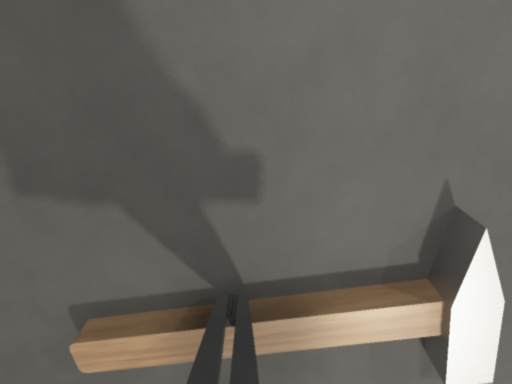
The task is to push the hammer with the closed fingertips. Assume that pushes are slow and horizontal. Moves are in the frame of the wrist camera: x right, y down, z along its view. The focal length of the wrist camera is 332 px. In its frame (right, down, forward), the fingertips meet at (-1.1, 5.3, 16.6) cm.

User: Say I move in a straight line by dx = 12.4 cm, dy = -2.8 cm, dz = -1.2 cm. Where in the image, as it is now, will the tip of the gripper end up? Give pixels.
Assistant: (500, 245)

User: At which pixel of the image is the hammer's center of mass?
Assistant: (434, 314)

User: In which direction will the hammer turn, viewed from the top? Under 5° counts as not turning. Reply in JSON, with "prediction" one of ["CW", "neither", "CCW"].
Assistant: {"prediction": "CW"}
